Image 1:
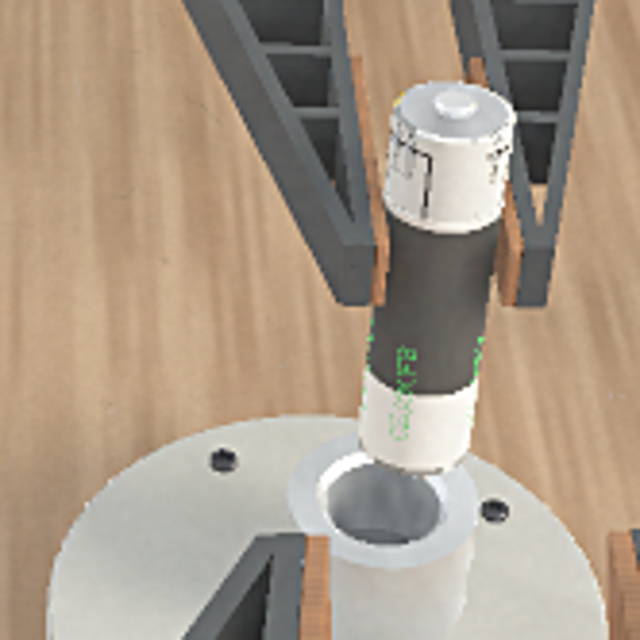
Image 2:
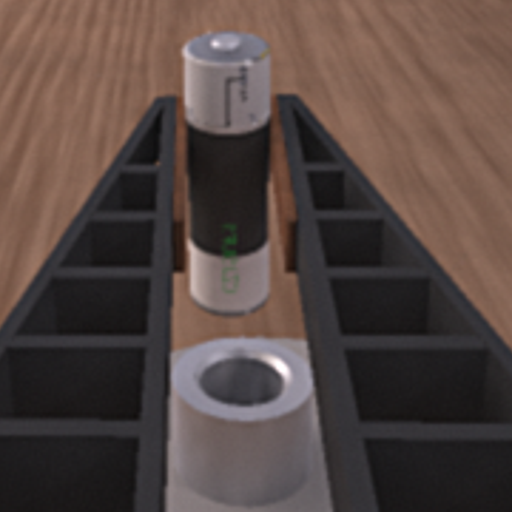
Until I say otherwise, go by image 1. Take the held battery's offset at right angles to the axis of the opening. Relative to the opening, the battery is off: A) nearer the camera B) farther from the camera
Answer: A
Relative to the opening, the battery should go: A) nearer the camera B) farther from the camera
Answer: B
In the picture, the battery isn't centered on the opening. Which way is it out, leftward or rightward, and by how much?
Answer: Rightward, 2.8 mm
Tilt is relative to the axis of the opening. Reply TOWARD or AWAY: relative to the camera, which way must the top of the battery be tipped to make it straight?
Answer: TOWARD
